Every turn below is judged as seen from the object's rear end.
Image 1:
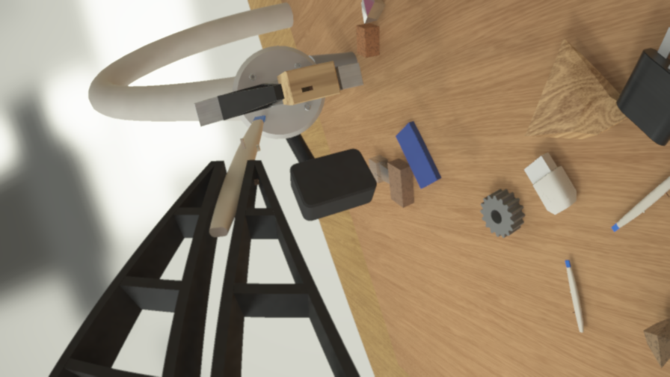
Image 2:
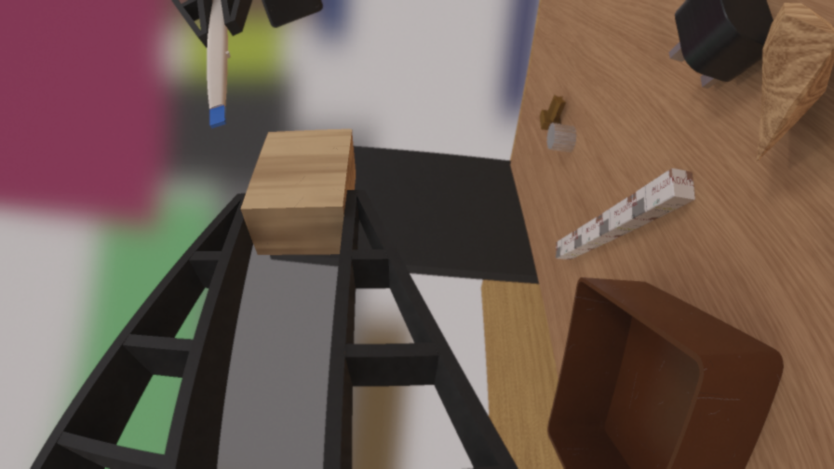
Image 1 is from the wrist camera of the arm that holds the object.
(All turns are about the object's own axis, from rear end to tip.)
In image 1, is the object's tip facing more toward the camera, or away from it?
Away
